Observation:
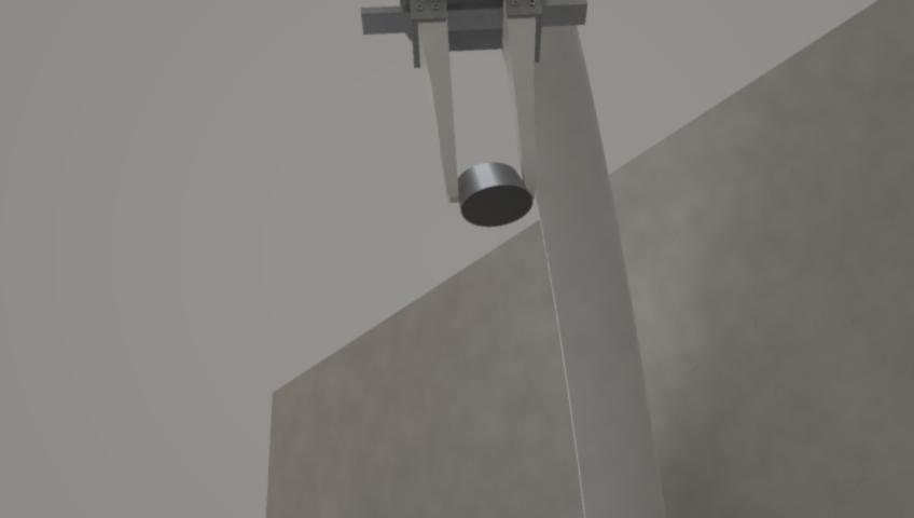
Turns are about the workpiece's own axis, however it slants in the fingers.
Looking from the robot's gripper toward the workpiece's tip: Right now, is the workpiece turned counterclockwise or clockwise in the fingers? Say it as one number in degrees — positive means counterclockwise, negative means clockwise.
-8
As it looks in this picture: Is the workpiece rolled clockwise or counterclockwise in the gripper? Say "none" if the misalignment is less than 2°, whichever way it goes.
counterclockwise
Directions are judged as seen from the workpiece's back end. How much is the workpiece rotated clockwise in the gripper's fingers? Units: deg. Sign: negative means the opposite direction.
+8
